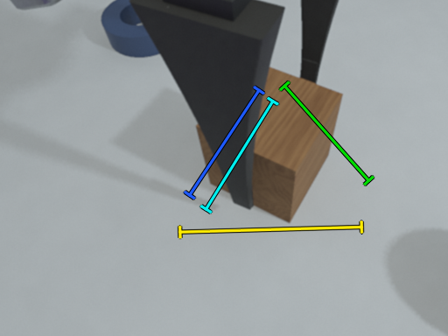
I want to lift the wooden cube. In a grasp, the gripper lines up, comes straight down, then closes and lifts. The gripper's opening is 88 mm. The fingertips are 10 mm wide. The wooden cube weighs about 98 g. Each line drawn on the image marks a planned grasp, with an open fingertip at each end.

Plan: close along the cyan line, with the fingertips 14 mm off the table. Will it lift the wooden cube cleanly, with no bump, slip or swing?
Yes
